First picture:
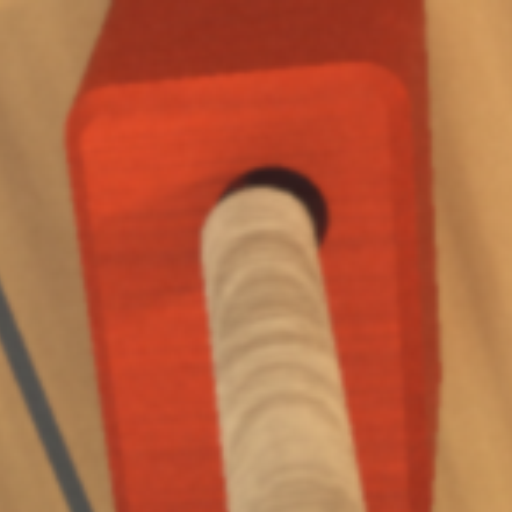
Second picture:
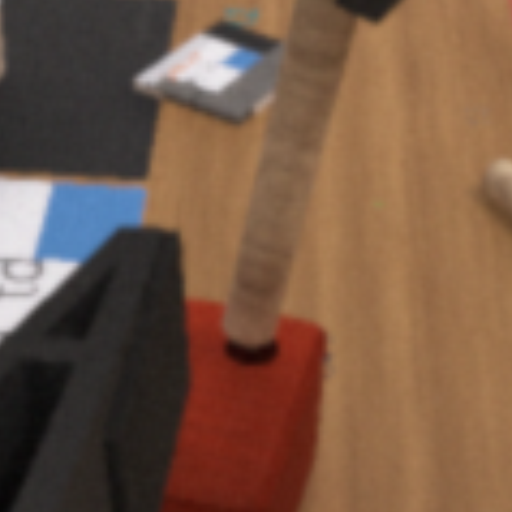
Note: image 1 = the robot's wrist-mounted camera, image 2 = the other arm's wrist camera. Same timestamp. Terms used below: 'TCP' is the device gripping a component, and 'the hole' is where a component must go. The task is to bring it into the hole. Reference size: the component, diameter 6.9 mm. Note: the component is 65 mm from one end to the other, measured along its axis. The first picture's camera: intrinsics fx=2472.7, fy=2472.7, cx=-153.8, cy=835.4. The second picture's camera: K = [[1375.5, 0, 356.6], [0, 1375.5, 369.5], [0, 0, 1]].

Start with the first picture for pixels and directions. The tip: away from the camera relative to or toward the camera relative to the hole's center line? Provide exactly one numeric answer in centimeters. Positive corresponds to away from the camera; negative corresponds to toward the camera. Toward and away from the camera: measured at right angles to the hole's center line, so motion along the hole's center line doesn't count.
0.00

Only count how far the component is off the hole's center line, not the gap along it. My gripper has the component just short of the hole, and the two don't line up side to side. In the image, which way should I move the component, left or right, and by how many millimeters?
Right, 0.7 mm

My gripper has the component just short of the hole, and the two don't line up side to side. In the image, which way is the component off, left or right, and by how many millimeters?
Left, 0.7 mm

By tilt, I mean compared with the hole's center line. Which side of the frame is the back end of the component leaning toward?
Right

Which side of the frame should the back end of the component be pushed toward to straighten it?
Left
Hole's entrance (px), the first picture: [271, 219]
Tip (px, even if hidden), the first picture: [256, 235]
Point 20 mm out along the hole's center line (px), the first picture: [241, 367]
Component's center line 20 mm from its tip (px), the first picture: [279, 393]
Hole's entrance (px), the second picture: [252, 348]
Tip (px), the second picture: [248, 329]
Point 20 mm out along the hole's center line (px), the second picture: [258, 221]
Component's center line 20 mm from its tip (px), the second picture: [277, 210]
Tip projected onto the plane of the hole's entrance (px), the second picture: [247, 346]
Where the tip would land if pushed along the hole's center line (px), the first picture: [260, 217]

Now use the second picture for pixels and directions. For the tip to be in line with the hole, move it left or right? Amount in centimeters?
Right, 0.06 cm

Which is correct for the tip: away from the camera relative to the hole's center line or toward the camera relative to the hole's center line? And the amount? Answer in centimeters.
Away, 0.04 cm
